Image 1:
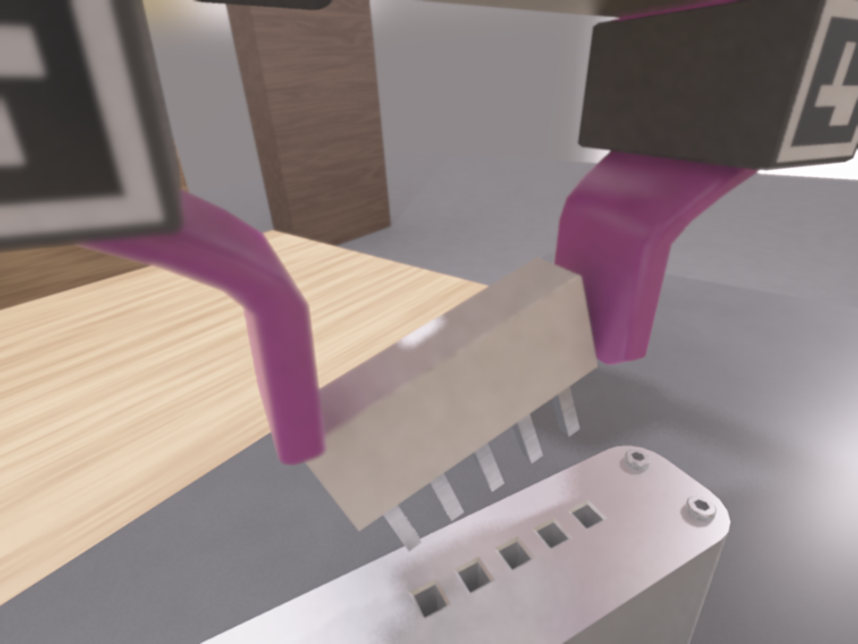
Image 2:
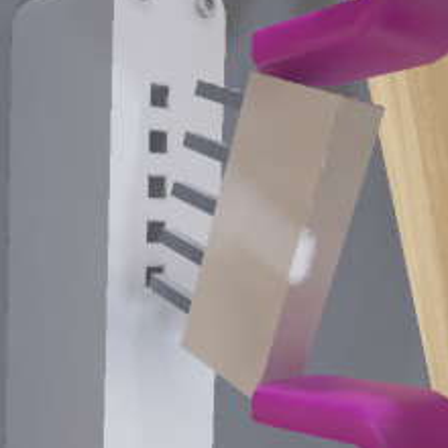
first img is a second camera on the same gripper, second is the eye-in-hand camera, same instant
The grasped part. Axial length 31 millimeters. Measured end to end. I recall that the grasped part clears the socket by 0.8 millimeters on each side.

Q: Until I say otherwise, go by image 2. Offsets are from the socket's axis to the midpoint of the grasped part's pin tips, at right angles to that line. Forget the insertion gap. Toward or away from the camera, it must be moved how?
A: Away from the camera

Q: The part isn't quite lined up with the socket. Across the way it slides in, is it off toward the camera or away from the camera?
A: toward

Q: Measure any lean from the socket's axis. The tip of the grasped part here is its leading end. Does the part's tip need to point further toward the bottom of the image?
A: Yes

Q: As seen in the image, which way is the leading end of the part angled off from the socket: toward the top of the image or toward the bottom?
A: top

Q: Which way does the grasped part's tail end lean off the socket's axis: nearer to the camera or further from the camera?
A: nearer

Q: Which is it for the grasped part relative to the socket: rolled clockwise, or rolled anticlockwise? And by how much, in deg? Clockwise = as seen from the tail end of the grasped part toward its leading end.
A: 0.8° clockwise
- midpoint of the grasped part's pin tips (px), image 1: [494, 482]
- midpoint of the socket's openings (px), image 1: [514, 553]
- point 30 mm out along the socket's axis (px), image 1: [520, 410]
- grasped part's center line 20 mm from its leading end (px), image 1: [458, 400]
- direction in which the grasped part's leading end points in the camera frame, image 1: [0.33, 0.77, 0.55]
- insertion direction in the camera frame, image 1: [0.06, 0.89, 0.46]
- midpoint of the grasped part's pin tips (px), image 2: [178, 188]
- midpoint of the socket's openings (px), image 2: [158, 187]
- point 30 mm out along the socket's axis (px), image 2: [284, 184]
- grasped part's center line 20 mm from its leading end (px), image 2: [261, 229]
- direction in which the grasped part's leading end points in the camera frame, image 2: [-0.63, -0.36, 0.68]
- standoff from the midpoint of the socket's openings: 11.8 mm
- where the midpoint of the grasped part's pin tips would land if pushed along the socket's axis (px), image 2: [134, 189]
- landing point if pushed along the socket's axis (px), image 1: [493, 531]

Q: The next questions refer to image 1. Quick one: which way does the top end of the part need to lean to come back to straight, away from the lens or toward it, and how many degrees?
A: Away from the lens, 10.4°
